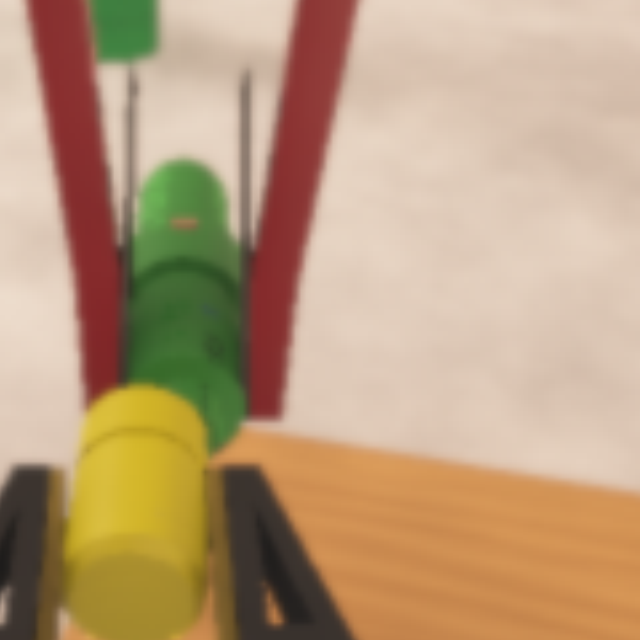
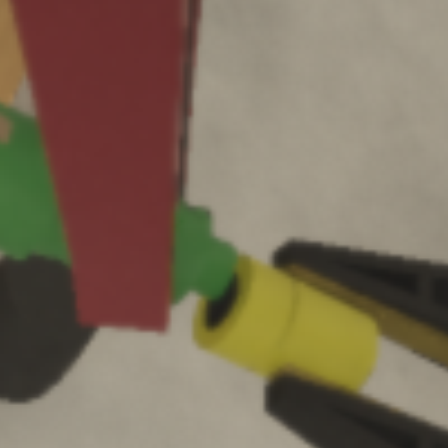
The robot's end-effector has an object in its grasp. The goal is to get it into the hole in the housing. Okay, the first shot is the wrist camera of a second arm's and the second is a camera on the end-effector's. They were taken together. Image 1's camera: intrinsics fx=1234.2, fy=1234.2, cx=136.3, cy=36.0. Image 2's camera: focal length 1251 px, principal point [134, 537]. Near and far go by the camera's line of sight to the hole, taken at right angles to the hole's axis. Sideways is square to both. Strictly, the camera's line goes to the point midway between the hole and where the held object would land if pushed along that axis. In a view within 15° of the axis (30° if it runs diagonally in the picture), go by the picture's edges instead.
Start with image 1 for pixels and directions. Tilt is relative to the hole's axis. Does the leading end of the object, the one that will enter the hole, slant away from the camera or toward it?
toward

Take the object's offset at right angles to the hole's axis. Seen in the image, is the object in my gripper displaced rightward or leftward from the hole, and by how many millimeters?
Rightward, 4.7 mm

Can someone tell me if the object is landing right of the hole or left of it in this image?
It's landing right of it.
